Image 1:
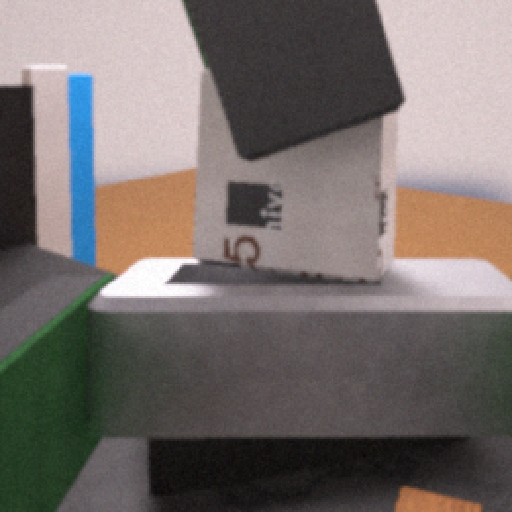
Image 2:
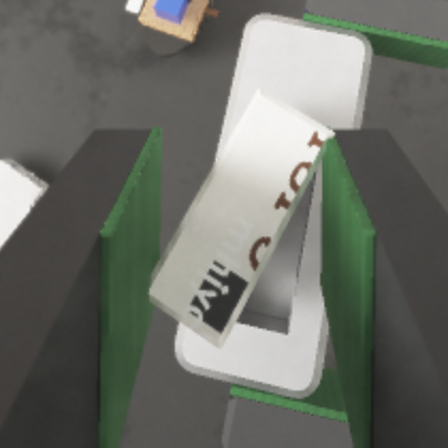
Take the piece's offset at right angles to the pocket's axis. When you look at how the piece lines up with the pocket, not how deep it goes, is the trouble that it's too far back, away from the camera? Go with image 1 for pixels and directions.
Yes
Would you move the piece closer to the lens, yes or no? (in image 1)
Yes
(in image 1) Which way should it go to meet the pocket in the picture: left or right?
Left
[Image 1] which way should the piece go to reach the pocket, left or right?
left
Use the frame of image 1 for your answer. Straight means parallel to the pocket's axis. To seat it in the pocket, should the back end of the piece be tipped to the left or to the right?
left
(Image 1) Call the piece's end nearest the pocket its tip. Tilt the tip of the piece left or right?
Right
